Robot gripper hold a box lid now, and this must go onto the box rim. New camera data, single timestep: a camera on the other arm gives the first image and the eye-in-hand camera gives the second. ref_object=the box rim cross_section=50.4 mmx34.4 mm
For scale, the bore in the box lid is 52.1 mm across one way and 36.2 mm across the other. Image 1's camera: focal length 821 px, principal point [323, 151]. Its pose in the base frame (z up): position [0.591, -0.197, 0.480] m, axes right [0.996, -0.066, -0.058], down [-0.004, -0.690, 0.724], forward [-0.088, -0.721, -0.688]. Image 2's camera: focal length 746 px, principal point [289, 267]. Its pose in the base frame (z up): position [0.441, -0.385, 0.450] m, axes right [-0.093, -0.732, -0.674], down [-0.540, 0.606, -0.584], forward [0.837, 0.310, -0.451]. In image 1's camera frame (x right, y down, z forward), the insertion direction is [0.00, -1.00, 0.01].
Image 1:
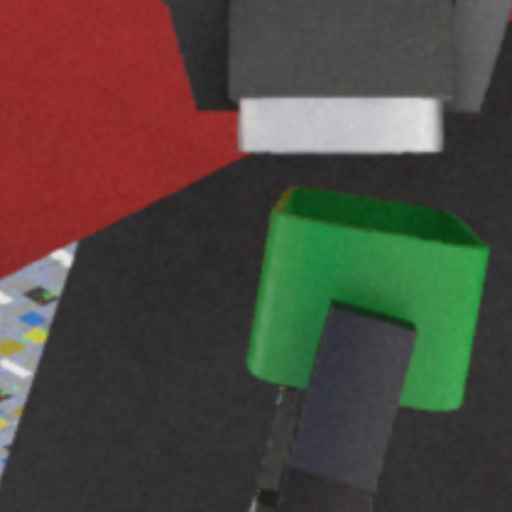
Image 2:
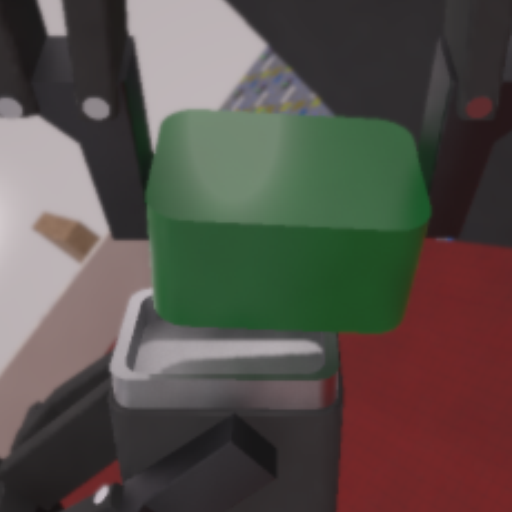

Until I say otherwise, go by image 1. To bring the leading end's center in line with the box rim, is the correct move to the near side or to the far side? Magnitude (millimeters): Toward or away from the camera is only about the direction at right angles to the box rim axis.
near side, 12 mm
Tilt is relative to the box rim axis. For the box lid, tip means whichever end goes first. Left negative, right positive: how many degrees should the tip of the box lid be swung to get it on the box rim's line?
-10°
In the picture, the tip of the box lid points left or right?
right
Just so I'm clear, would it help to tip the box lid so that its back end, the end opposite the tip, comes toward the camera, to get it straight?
Yes
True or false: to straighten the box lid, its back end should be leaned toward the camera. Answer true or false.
true
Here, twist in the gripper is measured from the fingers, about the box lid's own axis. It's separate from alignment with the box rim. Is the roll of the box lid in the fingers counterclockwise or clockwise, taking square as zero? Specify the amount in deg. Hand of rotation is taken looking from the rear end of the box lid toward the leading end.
0 degrees
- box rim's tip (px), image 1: [338, 152]
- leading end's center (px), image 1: [375, 212]
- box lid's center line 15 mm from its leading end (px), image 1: [363, 283]
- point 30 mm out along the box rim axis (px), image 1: [338, 308]
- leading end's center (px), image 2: [279, 268]
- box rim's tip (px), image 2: [228, 330]
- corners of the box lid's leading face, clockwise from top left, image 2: [168, 209], [388, 220], [409, 336], [148, 325]
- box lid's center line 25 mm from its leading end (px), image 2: [287, 181]
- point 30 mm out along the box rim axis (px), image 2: [223, 218]
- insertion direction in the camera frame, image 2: [-0.01, 0.84, 0.54]
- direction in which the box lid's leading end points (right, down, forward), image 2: [-0.07, 0.74, 0.67]
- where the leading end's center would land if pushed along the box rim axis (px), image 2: [279, 310]
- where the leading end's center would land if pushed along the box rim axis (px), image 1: [375, 152]
